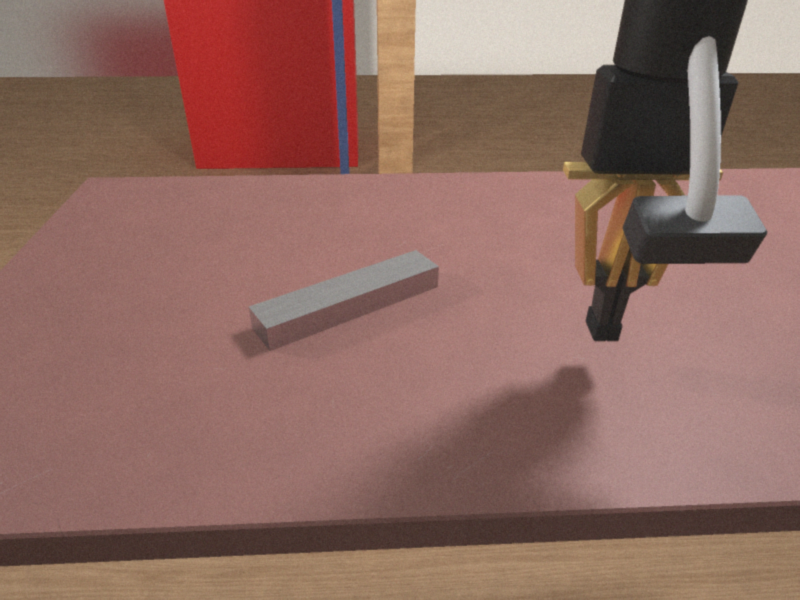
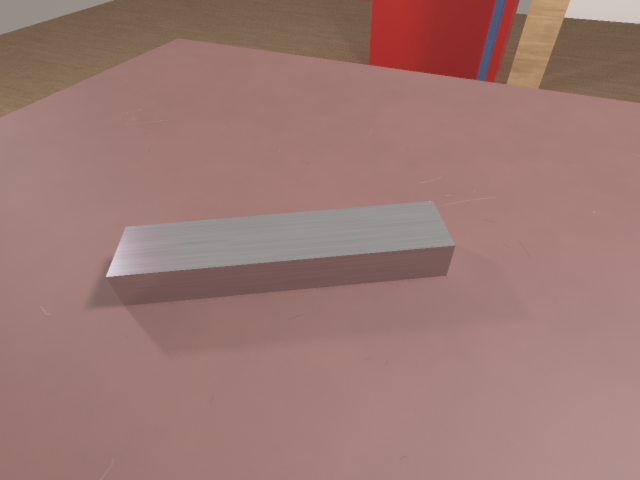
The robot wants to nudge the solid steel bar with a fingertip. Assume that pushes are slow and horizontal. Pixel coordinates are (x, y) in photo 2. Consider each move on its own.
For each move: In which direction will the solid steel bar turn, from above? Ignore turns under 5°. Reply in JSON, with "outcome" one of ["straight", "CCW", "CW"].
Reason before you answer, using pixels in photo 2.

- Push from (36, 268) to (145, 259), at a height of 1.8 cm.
Center of mass: (285, 251)
Looking along the push, its line passes 0.4 cm right of the center of mass.
That leaves almost no lever to turn it.
Answer: {"outcome": "straight"}

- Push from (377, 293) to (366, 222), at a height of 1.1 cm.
Center of mass: (285, 251)
Looking along the push, its line passes 4.5 cm right of the center of mass.
Pushing on the right turns it counterclockwise.
Answer: {"outcome": "CCW"}

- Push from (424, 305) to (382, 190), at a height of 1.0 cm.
Center of mass: (285, 251)
Looking along the push, its line passes 6.2 cm right of the center of mass.
Pushing on the right turns it counterclockwise.
Answer: {"outcome": "CCW"}

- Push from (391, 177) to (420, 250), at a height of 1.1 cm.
Center of mass: (285, 251)
Looking along the push, its line passes 7.1 cm left of the center of mass.
Pushing on the left turns it clockwise.
Answer: {"outcome": "CW"}

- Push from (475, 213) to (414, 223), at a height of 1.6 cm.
Center of mass: (285, 251)
Looking along the push, its line passes 0.1 cm right of the center of mass.
That leaves almost no lever to turn it.
Answer: {"outcome": "straight"}
